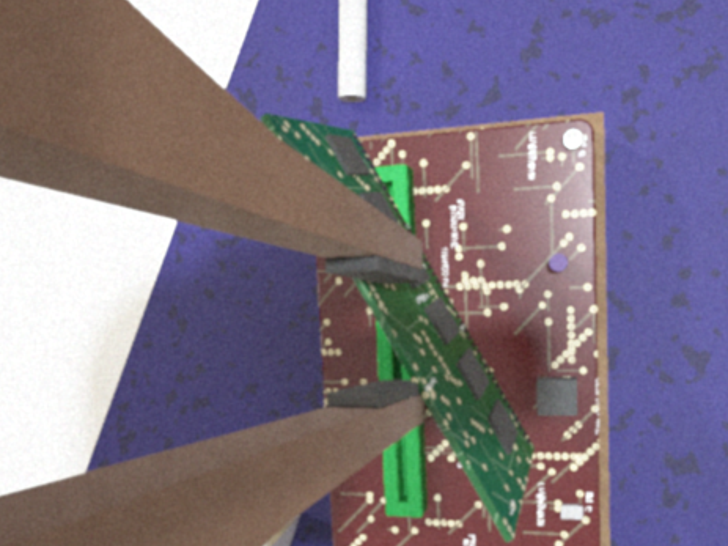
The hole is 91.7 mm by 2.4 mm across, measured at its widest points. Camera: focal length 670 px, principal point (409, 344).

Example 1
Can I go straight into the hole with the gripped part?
No. Swing the gripped part's rear end 6.7° toward the top of the picture, pivoting on its leading end. Turn it 26.7° clockwise, as seen from its rear end. Move the gripped part 18 mm to the left and 16 mm toward the bottom of the picture. Then push it straight in.
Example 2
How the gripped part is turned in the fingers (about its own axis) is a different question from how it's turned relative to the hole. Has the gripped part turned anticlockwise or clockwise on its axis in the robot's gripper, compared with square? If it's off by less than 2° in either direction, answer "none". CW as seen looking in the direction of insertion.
anticlockwise
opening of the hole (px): (395, 346)
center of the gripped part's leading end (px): (443, 293)
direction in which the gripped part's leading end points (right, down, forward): [0.26, -0.23, 0.94]
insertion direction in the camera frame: [0.26, -0.12, 0.96]
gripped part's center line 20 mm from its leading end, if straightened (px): (425, 297)
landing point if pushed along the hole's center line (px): (456, 290)
